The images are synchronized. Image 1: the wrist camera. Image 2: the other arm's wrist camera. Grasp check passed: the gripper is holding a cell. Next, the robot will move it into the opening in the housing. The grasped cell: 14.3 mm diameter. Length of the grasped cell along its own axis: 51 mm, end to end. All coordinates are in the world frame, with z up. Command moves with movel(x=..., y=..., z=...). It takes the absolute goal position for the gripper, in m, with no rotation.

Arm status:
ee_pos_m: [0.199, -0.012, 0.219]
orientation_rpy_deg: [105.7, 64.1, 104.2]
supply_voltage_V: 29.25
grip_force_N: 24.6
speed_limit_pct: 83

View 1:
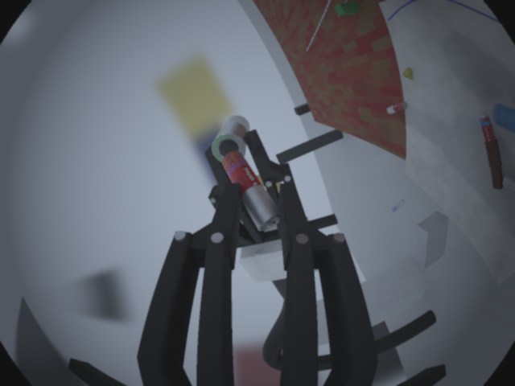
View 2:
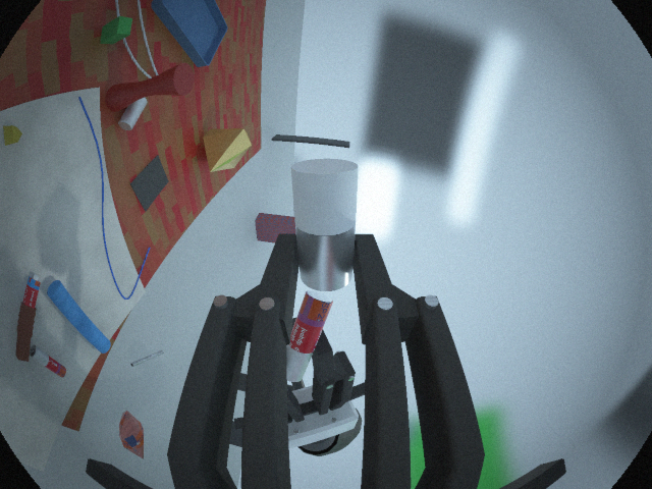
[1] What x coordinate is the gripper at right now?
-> 0.199 m
